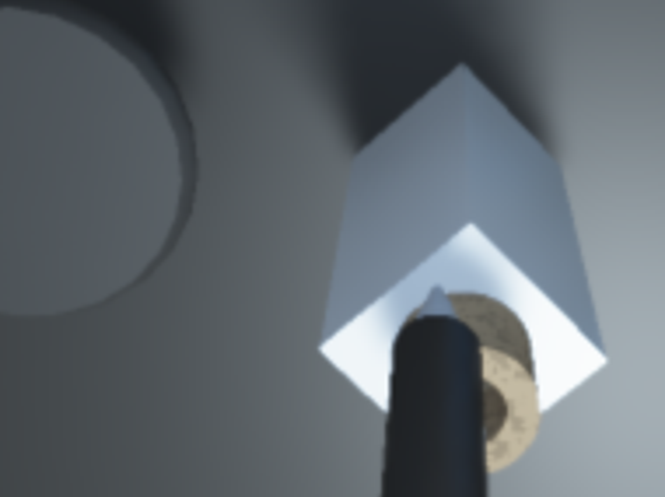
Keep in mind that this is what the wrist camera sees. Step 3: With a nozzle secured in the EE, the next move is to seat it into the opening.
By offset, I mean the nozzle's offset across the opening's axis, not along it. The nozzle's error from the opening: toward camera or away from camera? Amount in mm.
Toward camera, 26.9 mm.
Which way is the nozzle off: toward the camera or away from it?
Toward the camera, 26.9 mm.
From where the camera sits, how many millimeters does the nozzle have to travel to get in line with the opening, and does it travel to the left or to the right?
4.0 mm, to the right
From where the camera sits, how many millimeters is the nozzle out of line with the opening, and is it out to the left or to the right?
4.0 mm, to the left
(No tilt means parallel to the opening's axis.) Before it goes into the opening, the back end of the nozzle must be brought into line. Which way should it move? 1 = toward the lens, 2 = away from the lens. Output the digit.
1
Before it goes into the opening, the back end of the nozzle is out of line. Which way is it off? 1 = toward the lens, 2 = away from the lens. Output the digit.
2
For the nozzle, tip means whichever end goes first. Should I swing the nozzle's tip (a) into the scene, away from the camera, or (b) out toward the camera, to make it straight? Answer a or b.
a
